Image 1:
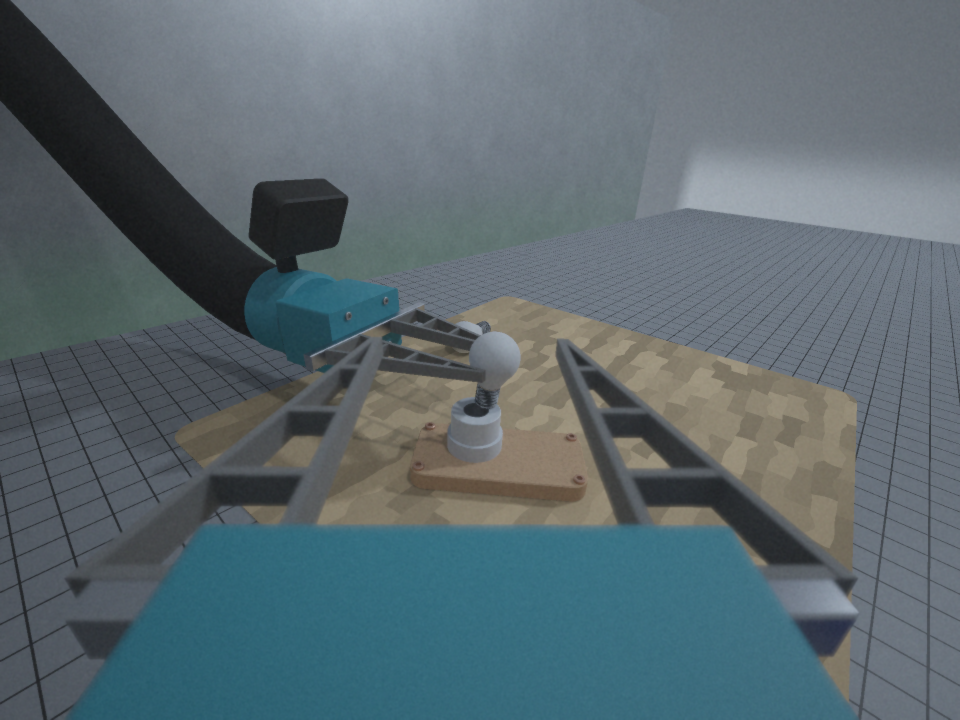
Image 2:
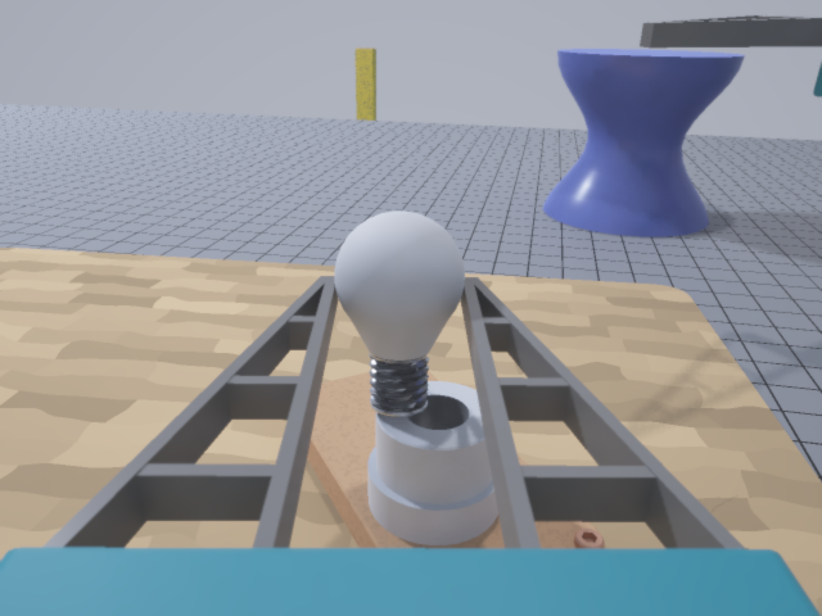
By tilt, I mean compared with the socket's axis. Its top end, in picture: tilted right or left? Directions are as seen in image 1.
right

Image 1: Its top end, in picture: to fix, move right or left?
left

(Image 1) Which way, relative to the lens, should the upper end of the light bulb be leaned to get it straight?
Away from the lens

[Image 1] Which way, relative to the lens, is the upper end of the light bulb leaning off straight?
Toward the lens

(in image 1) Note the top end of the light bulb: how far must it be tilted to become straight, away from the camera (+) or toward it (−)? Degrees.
3°

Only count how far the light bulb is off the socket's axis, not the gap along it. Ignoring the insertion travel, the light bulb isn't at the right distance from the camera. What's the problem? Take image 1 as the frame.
It's too far from the camera.

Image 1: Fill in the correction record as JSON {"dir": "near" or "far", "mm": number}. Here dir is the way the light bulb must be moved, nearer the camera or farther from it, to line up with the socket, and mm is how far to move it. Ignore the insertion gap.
{"dir": "near", "mm": 7}

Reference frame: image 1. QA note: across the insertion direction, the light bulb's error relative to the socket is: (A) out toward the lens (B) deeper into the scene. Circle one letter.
B

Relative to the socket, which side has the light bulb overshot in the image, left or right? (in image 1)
Right

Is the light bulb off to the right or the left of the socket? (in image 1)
It's off to the right.
